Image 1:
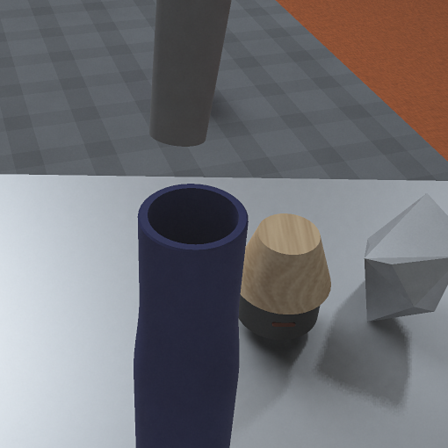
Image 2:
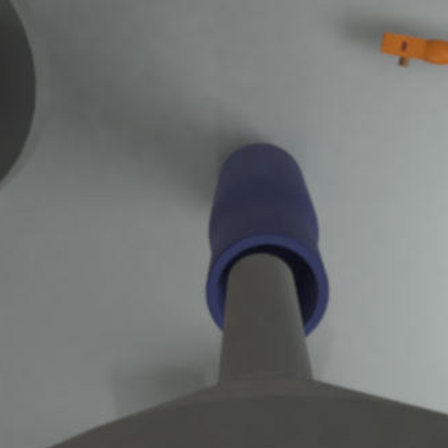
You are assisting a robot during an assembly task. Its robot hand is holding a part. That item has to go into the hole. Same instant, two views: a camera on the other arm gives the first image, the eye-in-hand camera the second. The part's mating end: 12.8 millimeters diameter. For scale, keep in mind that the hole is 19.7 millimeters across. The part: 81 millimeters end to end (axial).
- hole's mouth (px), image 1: (193, 214)
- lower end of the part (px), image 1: (177, 135)
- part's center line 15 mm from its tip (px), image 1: (187, 52)
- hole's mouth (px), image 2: (267, 293)
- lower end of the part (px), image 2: (260, 282)
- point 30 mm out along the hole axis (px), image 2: (271, 354)
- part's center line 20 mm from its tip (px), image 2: (264, 355)
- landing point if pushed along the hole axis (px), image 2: (258, 240)
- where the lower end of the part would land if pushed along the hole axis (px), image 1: (174, 243)
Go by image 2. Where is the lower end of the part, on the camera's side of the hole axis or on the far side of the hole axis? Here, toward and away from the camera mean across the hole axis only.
camera's side
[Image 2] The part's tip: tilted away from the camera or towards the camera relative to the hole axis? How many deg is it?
12° towards
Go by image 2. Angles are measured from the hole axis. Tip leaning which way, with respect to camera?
Toward the camera.
